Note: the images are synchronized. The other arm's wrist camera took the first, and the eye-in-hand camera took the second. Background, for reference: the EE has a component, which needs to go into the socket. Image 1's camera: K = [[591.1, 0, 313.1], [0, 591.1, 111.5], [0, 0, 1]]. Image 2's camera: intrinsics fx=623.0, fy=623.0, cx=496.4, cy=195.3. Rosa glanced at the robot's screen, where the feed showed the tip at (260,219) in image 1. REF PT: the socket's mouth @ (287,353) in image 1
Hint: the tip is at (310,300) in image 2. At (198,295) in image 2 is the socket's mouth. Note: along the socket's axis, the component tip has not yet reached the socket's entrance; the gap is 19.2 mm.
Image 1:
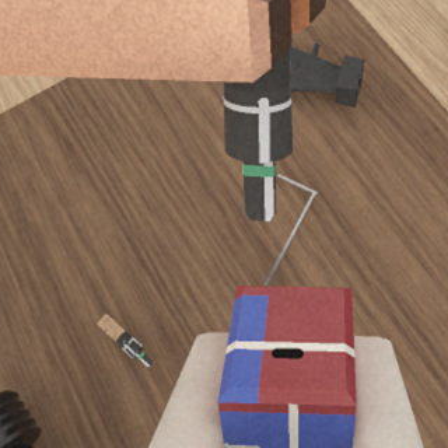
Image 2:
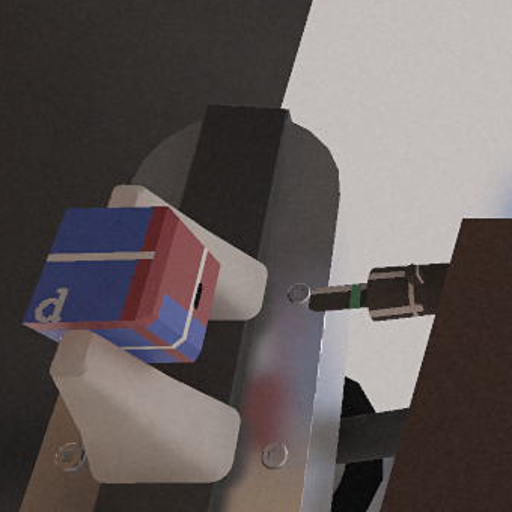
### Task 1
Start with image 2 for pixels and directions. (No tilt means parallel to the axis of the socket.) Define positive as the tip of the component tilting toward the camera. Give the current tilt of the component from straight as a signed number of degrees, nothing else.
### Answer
-8
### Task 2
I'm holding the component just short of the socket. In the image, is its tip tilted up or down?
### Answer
Down
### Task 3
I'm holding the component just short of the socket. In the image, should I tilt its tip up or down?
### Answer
Up
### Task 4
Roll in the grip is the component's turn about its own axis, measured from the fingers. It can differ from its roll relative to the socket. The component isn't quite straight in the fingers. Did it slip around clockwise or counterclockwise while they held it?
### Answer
It slipped around counterclockwise, 16 degrees.
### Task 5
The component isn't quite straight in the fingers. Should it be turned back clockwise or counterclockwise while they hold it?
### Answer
It should be turned back clockwise, 16 degrees.
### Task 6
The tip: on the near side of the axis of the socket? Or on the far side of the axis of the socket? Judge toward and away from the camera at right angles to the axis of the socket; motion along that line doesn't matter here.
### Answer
Near side
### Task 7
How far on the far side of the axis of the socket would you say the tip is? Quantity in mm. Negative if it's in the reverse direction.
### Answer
-6
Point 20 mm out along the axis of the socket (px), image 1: (285,246)
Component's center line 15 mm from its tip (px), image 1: (257,106)
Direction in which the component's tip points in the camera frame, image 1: [-0.02, 0.91, 0.41]
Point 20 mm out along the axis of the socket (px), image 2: (327,292)
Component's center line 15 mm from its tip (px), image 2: (411,290)
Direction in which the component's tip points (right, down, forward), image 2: [-0.99, 0.11, 0.13]
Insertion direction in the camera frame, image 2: [-1.00, 0.02, -0.01]
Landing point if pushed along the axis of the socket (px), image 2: (178,303)
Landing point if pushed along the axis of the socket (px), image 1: (266,319)
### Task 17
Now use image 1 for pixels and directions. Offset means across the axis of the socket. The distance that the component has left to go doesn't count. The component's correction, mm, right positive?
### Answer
3 mm
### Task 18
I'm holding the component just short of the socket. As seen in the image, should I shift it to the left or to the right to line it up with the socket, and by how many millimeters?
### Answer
To the right, 3 mm
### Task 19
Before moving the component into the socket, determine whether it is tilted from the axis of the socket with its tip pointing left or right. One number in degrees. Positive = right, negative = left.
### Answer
-1
